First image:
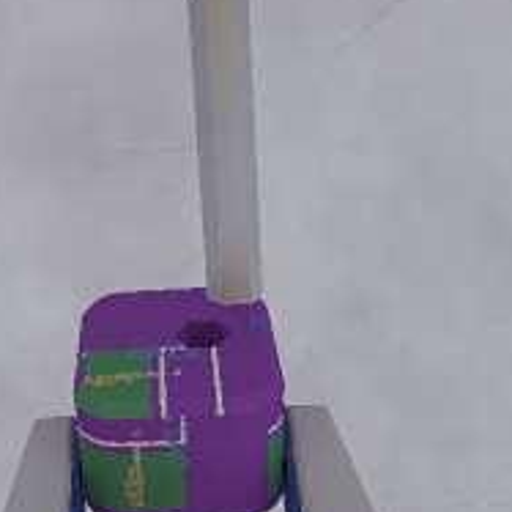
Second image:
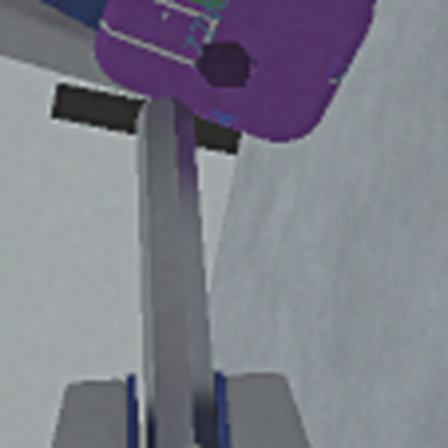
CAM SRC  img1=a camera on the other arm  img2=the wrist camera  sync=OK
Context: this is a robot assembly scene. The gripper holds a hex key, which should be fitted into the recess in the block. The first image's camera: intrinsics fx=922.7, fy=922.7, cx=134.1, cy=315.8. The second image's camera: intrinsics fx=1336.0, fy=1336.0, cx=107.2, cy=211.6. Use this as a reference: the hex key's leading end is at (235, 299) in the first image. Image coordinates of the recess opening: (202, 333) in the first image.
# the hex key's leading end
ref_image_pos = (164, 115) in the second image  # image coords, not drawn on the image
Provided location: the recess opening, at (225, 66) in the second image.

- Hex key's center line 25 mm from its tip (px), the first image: (221, 57)
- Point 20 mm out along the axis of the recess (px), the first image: (196, 169)
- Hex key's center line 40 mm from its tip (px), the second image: (181, 435)
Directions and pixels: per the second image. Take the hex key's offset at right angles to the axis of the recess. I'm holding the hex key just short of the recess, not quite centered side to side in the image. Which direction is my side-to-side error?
Leftward.
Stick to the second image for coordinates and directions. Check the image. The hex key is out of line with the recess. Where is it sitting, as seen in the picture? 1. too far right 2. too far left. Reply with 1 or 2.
2
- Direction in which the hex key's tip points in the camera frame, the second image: [0.00, -0.69, 0.73]
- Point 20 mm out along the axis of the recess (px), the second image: (193, 188)
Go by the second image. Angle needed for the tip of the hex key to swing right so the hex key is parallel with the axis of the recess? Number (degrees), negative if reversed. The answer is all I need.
13
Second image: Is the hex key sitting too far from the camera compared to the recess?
Yes
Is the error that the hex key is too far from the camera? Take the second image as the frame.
Yes
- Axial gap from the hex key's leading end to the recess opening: 6.7 mm
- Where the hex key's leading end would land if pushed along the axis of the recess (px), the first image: (235, 352)
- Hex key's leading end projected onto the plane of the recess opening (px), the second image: (176, 77)
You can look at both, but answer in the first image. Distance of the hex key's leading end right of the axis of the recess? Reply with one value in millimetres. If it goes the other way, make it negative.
3.7
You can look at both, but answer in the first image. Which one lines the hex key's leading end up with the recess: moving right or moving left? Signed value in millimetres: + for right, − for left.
-3.7
